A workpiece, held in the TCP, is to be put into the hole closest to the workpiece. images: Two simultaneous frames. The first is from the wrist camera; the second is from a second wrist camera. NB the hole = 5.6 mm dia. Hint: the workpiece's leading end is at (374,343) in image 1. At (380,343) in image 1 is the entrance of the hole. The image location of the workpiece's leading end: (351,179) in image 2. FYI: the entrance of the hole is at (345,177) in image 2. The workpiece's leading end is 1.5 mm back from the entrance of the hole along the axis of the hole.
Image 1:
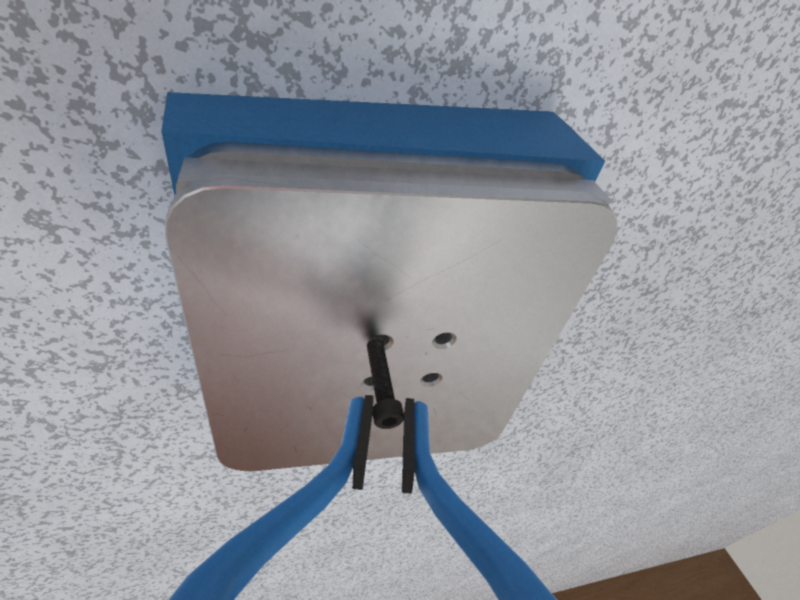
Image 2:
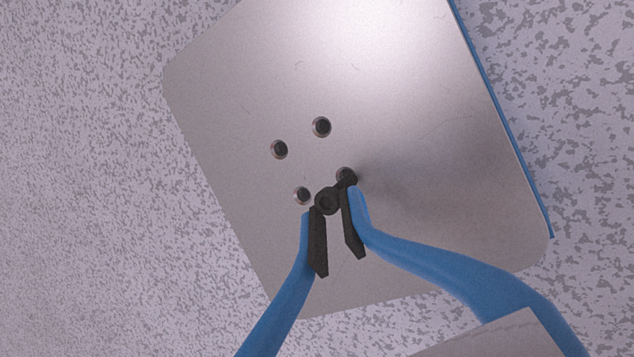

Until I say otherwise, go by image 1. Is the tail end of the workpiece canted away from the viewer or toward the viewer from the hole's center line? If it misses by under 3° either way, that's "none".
none
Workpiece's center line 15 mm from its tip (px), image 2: (337,192)
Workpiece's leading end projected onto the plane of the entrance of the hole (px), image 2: (352,178)
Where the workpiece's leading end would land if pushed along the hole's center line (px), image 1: (374,340)
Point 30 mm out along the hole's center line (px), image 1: (399,436)
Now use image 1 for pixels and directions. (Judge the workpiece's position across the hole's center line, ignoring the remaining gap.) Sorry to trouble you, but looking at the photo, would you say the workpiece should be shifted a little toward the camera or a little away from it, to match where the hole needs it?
away
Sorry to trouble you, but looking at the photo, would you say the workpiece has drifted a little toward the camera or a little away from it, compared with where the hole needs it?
toward
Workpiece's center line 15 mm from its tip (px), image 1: (383,387)
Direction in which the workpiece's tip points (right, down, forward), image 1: [-0.18, -0.69, 0.70]
